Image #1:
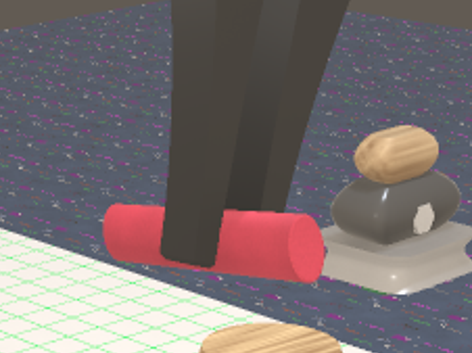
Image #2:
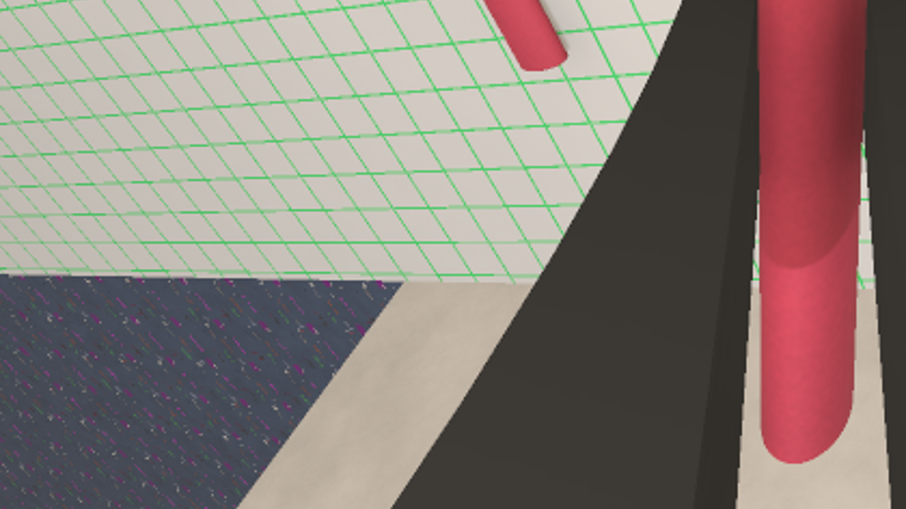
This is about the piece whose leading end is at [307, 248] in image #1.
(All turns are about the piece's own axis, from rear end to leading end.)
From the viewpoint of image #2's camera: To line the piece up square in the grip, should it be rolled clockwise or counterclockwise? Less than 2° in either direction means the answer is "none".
Counterclockwise
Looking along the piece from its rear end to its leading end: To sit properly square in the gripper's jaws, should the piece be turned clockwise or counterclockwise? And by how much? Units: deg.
16° counterclockwise
